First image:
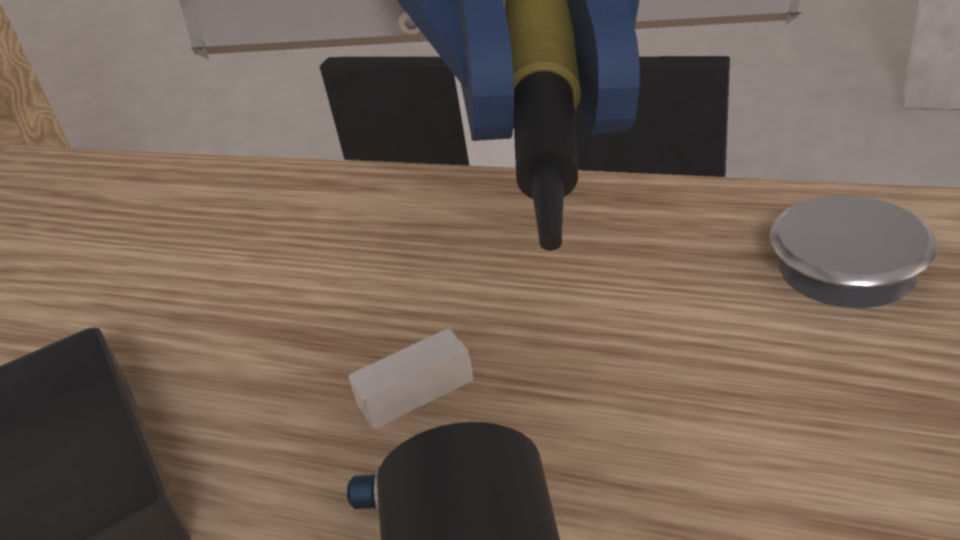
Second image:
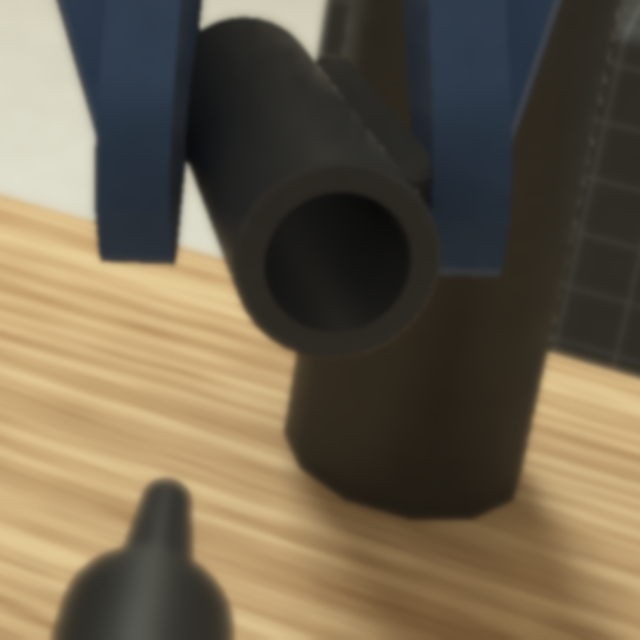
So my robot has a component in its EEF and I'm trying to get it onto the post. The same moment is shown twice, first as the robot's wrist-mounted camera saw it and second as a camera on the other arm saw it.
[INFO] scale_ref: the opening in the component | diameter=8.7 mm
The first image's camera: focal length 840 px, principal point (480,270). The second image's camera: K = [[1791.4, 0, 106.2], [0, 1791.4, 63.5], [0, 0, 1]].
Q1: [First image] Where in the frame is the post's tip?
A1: (550,242)
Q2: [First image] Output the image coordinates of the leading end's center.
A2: (459,469)
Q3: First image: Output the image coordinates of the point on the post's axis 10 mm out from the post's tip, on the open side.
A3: (554,316)
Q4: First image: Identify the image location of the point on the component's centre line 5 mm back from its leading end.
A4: (468,530)
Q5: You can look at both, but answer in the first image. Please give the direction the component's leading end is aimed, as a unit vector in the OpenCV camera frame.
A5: [-0.15, -0.68, 0.72]
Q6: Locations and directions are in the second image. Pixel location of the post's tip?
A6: (166,501)
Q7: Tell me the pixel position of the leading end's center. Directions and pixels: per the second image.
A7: (337,262)
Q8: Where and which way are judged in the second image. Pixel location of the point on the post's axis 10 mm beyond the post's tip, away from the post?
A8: (181,409)
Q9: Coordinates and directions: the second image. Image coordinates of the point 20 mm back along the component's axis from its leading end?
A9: (283,165)
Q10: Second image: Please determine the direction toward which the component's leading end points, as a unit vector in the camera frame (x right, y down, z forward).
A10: [0.06, 0.23, -0.97]
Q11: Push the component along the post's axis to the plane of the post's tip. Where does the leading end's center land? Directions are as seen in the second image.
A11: (349,469)
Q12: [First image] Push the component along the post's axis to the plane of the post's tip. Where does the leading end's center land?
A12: (470,227)
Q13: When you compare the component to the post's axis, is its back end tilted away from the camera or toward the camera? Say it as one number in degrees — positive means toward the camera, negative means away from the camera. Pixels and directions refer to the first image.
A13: 1
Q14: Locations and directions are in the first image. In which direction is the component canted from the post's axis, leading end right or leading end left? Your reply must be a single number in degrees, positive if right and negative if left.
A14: -10
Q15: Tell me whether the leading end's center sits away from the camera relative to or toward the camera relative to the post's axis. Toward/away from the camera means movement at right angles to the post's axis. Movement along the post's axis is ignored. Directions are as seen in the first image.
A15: toward
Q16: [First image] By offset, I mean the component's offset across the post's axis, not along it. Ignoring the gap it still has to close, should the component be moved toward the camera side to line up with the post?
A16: No
